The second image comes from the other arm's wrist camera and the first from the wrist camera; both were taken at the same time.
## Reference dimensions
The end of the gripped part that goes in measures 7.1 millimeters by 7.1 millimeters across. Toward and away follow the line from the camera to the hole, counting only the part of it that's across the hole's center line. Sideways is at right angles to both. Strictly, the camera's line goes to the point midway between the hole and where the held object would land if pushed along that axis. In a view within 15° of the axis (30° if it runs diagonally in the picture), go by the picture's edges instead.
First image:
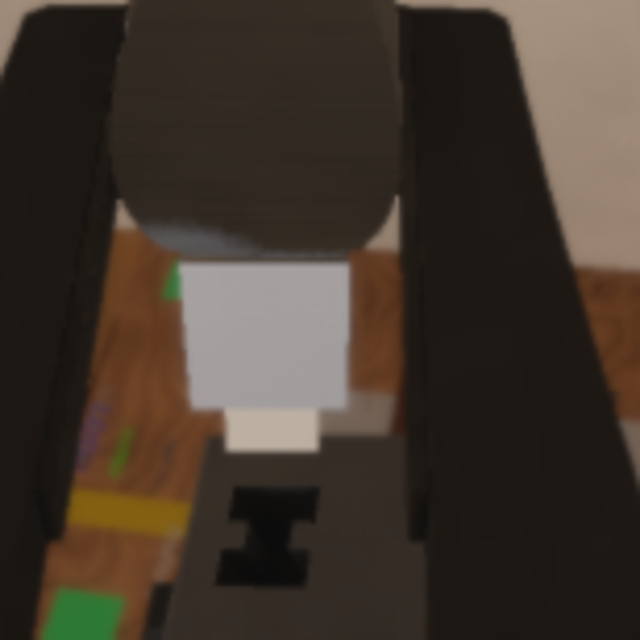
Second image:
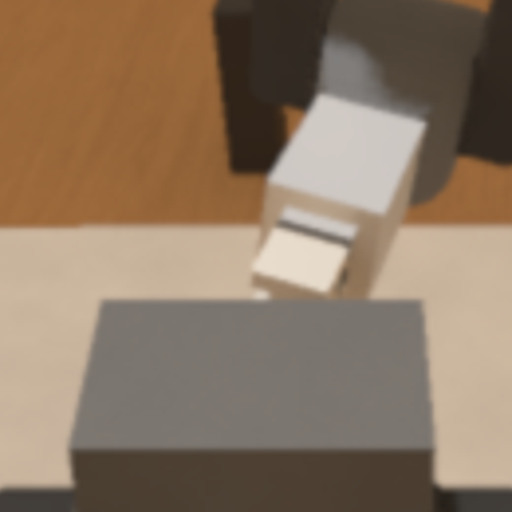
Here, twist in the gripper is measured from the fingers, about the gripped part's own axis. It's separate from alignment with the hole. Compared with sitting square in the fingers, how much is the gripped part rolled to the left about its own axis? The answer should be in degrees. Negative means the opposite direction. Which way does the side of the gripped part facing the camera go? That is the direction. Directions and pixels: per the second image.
0
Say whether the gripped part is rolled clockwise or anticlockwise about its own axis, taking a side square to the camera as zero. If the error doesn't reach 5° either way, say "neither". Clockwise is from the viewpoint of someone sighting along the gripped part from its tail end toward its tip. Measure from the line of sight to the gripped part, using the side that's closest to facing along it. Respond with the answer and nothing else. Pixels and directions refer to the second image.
Clockwise
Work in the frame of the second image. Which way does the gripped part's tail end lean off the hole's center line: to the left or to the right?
Right
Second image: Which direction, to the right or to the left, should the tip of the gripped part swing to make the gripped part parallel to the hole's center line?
Right
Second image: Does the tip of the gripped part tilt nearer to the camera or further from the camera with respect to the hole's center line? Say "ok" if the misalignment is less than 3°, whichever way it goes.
ok
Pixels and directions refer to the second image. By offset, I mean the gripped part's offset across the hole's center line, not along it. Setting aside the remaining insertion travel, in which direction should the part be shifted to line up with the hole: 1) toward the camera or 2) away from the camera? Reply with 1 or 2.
1
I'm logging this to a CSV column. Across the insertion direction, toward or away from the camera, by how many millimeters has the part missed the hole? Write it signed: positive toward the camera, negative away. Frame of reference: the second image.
-2.5
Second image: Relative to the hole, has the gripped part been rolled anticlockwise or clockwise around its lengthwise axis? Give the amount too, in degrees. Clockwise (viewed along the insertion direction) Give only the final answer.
8° anticlockwise
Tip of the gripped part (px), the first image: (274,408)
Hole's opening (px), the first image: (268,535)
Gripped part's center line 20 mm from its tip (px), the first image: (270,259)
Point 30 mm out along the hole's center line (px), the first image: (153,340)
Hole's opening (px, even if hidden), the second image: (220,405)
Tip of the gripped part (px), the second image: (284,310)
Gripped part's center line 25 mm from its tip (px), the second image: (356,169)
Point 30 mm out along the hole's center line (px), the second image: (241,189)
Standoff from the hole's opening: 15.1 mm
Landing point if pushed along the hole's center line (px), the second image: (278,431)
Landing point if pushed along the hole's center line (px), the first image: (324,500)
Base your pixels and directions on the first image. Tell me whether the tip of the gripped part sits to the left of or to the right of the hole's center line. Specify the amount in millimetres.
5.4 mm right
